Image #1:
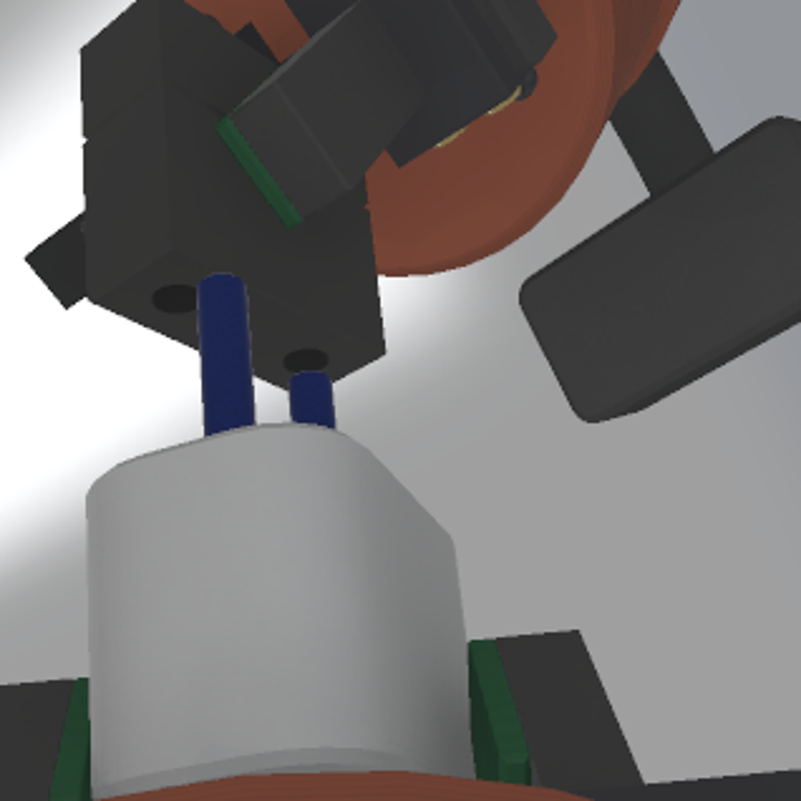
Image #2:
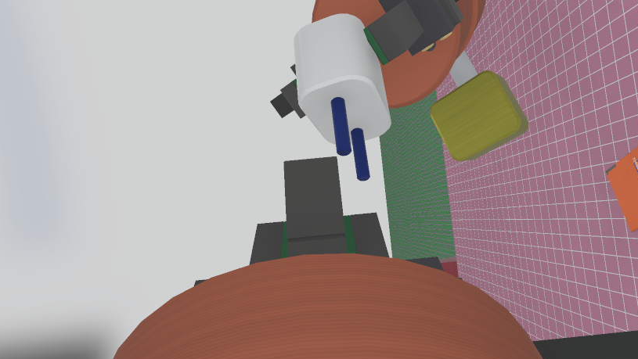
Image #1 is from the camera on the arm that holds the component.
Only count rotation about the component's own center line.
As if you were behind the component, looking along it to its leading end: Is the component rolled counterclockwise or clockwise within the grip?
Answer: counterclockwise
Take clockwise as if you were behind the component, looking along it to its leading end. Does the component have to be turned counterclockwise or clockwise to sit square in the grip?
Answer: clockwise
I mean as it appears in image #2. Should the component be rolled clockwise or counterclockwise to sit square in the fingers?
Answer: counterclockwise
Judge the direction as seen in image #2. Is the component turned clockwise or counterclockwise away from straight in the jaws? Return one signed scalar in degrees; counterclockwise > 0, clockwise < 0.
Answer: -21
